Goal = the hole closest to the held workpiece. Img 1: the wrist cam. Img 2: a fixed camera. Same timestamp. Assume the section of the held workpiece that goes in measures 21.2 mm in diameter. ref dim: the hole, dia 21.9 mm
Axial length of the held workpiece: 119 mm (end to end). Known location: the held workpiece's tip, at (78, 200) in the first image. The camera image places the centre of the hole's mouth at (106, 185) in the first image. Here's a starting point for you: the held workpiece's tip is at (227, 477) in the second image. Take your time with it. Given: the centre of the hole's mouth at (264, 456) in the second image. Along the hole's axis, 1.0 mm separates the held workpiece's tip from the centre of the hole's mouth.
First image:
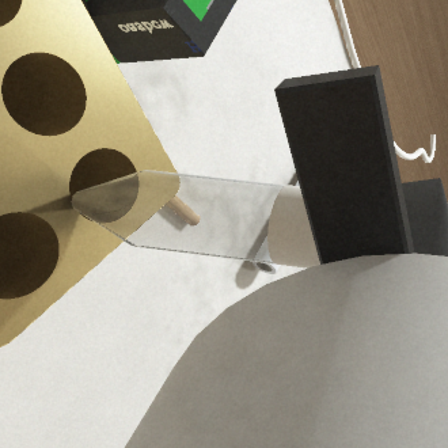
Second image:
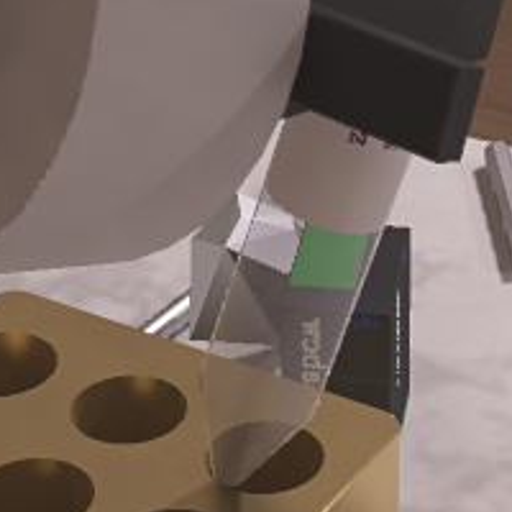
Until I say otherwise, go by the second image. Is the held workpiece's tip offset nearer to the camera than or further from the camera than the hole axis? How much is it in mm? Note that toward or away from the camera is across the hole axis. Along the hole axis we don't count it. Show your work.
The second image: tip at (227, 477), hole at (264, 456)
The first image: tip at (78, 200), hole at (106, 185)
Let g be the gap along the axis, d the offset away from the second image's camera, and s the offset to the right in the second image
s ≈ -6.9 mm
In the second image it looks -3.5 mm out along the axis: 0.79 g + 0.61 d + 0.01 s = -3.5
In the first image it looks 4.4 mm across the axis (down is positive): -0.95 d + 0.31 s = 4.4
Solving: g = 1.0 mm, d = -6.9 mm
So: nearer, 6.9 mm

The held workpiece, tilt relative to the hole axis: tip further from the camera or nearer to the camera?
nearer

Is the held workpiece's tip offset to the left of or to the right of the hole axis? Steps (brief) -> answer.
Tip at (227, 477), hole at (264, 456)
Gap along the axis ≈ 1.0 mm
Pushed straight in, it lands at (227, 482)
Its miss has a component of 38.3 px to the left
Scale that way ≈ 5.55 px/mm
Offset = 38.3 / 5.55 = 6.9 mm
So: left

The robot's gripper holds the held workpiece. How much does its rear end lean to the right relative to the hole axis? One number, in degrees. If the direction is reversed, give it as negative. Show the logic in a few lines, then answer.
Tip at (227, 477)
50 mm back along its center line: (310, 244)
If it were straight, that would be at (214, 239)
The difference has a component of 95.6 px to the right
At about 6.06 px/mm, that's 95.6 / 6.06 = 15.8 mm
Its rear end leans asin(15.8 / 50) = 18° that way, so its tip points to the left
So: +18

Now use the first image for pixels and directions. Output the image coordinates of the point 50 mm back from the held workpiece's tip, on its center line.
(251, 220)

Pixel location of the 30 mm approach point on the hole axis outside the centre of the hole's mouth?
(182, 188)

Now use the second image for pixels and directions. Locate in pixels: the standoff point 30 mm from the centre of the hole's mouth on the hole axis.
(259, 320)

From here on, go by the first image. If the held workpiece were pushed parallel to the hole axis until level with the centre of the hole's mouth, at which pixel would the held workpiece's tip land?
(76, 200)
